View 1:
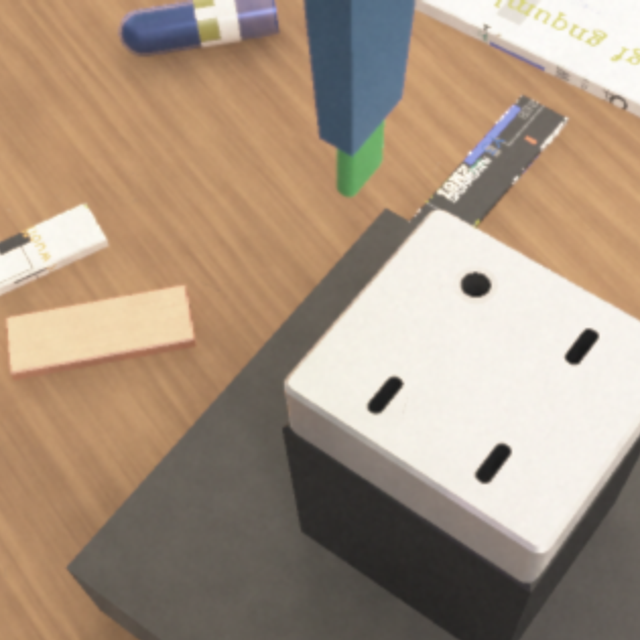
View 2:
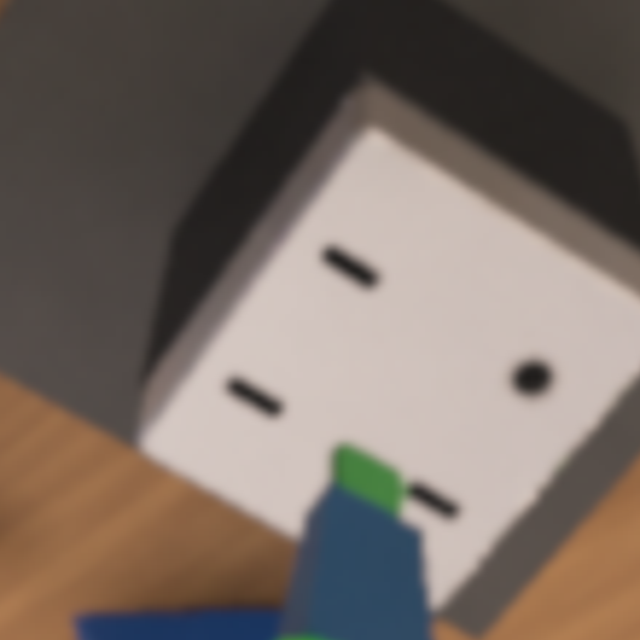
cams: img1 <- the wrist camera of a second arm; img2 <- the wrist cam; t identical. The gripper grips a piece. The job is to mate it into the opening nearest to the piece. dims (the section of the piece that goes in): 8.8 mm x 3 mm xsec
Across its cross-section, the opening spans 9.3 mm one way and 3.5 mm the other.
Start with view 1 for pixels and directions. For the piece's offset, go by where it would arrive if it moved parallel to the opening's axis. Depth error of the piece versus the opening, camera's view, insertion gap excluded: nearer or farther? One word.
farther

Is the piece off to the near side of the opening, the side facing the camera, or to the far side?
far

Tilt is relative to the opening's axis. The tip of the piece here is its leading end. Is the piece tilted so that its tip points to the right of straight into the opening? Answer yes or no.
no

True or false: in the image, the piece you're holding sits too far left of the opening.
True
